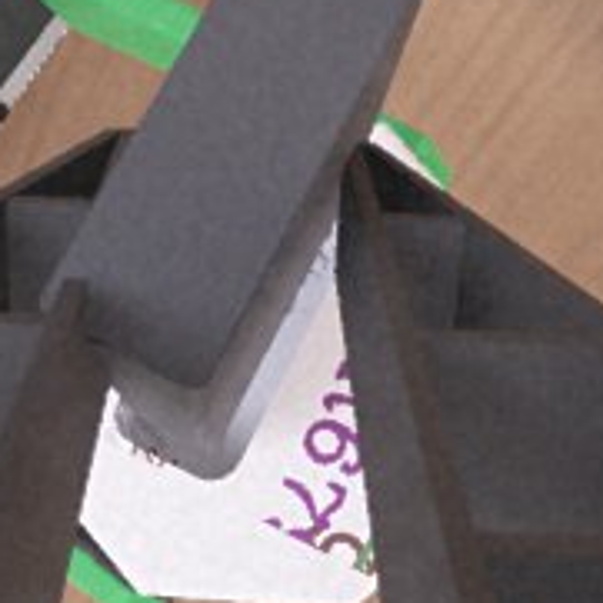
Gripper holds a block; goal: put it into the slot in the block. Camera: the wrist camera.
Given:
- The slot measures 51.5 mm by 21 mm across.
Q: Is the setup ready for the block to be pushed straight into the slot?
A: Yes. It's lined up and straight, so slide it straight in.
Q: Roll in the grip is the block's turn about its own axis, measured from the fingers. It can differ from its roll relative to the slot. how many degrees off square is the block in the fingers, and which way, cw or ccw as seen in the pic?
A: 25° cw
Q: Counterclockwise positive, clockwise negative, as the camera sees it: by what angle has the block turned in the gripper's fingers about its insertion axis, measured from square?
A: -25°
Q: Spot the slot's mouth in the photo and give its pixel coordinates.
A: [242, 311]
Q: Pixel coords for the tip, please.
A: [243, 299]
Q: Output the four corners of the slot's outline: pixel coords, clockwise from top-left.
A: [258, 140], [375, 200], [224, 492], [101, 429]
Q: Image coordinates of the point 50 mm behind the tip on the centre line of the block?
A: [249, 218]
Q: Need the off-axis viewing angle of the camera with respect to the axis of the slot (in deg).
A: 9 degrees
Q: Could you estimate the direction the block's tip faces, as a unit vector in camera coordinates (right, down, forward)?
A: [-0.09, 0.19, 0.98]
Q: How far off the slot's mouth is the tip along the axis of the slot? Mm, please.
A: Unclear when looking along the axis: probably 5 to 25 mm. A side view would help.
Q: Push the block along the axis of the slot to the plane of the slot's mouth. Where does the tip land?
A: [242, 311]
